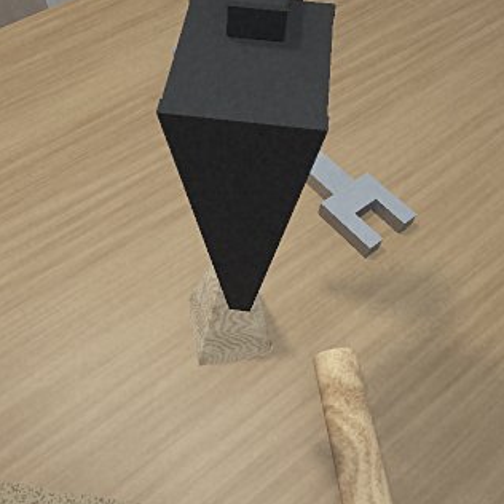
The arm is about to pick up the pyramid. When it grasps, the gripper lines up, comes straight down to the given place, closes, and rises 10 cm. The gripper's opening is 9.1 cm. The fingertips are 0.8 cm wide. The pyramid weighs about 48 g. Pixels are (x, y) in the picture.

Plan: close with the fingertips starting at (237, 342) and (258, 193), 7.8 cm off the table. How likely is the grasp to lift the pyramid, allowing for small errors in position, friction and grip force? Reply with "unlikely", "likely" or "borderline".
unlikely
